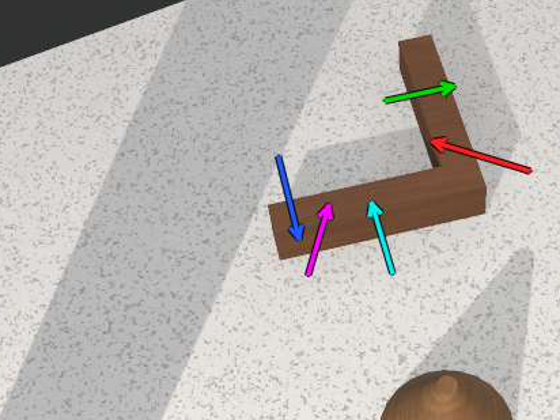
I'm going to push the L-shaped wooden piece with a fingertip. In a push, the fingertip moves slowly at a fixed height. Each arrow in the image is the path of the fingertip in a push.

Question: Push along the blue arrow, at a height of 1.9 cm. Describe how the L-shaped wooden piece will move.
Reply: It slides, and turns counterclockwise by about 15° (seen from above).

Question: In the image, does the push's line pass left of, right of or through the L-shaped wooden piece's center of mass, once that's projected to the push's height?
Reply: Left of it
